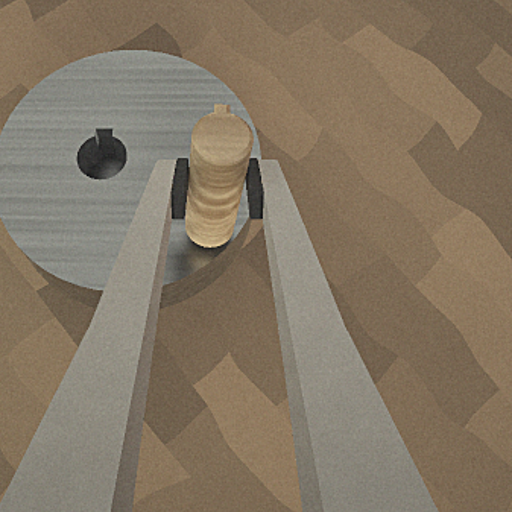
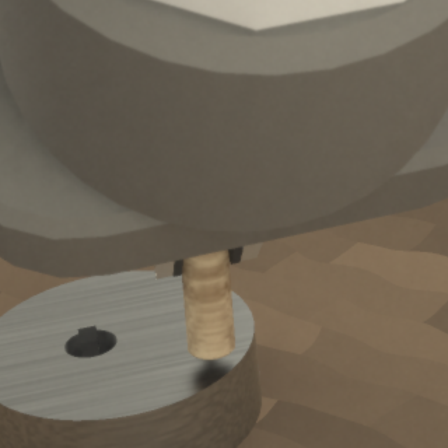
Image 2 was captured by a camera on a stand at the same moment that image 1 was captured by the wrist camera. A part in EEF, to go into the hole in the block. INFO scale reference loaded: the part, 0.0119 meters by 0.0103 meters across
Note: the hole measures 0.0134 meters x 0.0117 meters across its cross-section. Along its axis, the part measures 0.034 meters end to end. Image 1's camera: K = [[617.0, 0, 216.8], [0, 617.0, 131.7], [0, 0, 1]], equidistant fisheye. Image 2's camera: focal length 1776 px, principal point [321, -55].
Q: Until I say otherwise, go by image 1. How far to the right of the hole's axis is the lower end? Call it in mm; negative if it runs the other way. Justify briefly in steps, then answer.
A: Lower end at [209, 226], hole at [101, 156]
Gap along the axis ≈ 3.1 mm
Pushed straight in, it lands at [209, 231]
Its miss has a component of 95.8 px to the right
Scale that way ≈ 4.5 px/mm
Offset = 95.8 / 4.5 = 21.3 mm
Answer: 21.3
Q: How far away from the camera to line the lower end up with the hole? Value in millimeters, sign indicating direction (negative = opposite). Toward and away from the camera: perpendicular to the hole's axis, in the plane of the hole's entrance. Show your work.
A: Image 1: lower end at [209, 226], hole at [101, 156]
Image 2: lower end at [211, 350], hole at [90, 343]
Let g be the gap along the axis, d the offset away from image 1's camera, and s the offset to the right in image 1
s ≈ 21.3 mm
In image 1 it looks -20.2 mm out along the axis: 0.49 g + 0.86 d - 0.13 s = -20.2
In image 2 it looks -5.8 mm out along the axis: 0.87 g + 0.49 d + 0.1 s = -5.8
Solving: g = 3.4 mm, d = -22.2 mm
Answer: 22.2
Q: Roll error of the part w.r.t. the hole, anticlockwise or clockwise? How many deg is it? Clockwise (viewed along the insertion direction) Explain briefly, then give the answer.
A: Across its lower end, its midline runs from [188, 225] to [230, 227]
Matched to the hole, that would run from [188, 226] to [230, 226]
So it's rolled about 1° clockwise
Answer: Clockwise, 1 degree
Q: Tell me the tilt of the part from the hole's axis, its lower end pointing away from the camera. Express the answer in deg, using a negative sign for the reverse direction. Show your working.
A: If it were straight, the part would be seen about 22° from end-on
It's seen about 27° from end-on
Its rear end leans 27 - 22 = 5° further from the camera, so its lower end points nearer to the camera
Answer: -5
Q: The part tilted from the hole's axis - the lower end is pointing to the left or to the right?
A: Left
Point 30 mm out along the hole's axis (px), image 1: [81, 81]
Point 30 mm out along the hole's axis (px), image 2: [73, 222]
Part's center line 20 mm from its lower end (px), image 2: [205, 263]
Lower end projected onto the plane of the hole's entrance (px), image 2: [213, 362]
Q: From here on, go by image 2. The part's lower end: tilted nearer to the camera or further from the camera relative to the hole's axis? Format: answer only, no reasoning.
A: Nearer
